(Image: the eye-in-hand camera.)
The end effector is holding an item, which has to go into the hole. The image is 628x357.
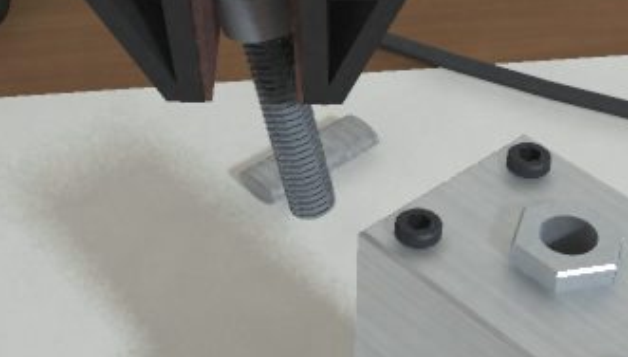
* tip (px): (313, 205)
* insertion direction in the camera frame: [-0.04, 0.78, 0.62]
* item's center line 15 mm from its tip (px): (287, 109)
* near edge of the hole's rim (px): (569, 255)
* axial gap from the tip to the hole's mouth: 2.2 mm
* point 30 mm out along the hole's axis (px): (601, 31)

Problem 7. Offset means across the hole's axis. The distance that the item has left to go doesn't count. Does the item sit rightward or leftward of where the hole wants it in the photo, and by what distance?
Leftward, 32.1 mm

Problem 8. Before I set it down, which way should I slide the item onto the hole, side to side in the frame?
Right
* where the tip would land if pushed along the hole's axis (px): (313, 218)
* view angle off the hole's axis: 49 deg
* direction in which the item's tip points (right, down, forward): [0.16, 0.77, 0.62]
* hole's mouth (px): (568, 234)
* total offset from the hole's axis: 32.1 mm
